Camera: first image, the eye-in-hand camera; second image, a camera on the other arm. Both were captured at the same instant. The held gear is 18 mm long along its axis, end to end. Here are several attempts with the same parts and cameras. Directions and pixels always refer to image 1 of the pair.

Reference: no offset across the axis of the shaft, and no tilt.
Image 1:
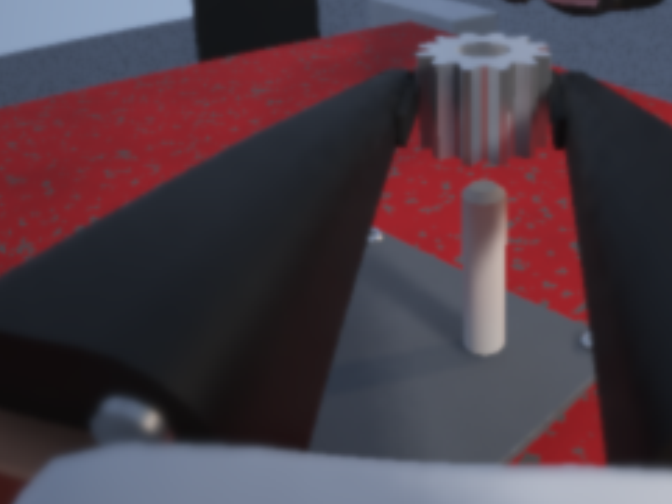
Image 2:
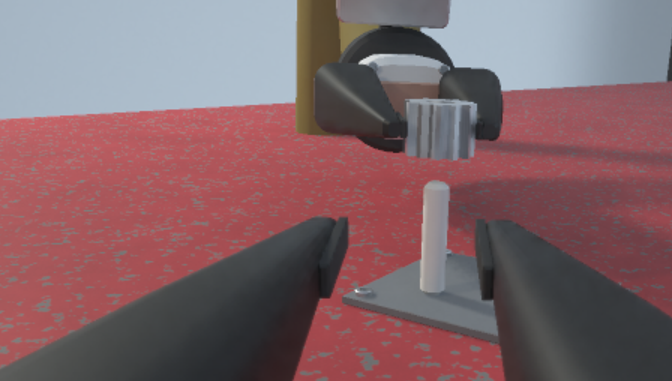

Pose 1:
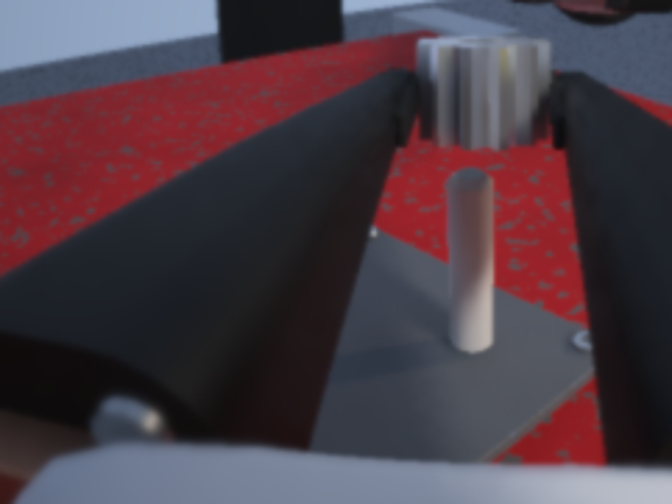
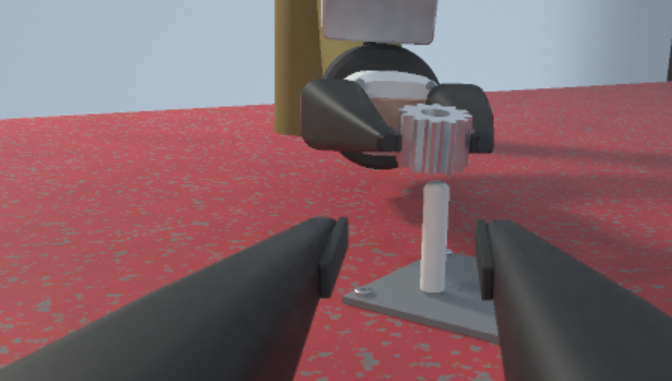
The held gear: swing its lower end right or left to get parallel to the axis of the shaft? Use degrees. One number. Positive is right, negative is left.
0

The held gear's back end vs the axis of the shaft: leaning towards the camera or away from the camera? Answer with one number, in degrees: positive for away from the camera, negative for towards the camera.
+9

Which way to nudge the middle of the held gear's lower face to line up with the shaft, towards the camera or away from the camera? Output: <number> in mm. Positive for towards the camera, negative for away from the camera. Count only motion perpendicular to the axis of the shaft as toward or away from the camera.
+1.6
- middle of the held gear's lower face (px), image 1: [483, 135]
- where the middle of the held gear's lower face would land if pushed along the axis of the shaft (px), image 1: [483, 169]

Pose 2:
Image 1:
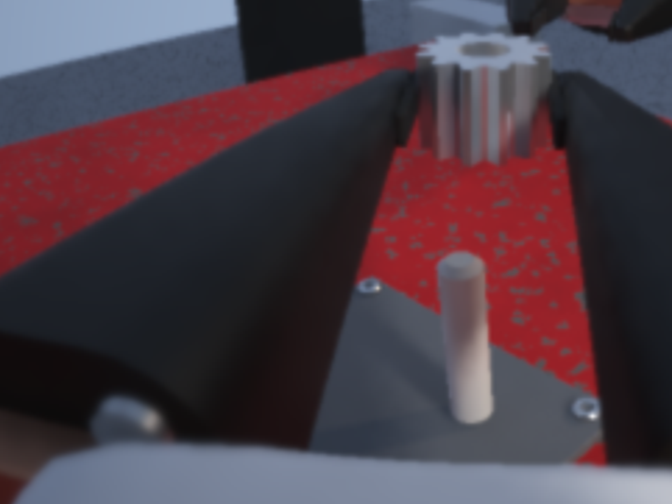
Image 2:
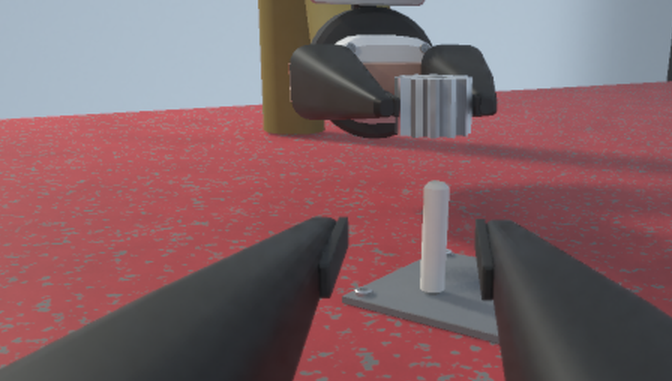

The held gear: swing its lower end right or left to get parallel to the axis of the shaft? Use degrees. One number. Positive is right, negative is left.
+2

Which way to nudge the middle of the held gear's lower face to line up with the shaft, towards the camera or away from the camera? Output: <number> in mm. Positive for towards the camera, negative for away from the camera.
+12.3
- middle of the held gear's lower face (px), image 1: [483, 139]
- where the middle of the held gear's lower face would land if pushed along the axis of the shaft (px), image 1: [487, 225]
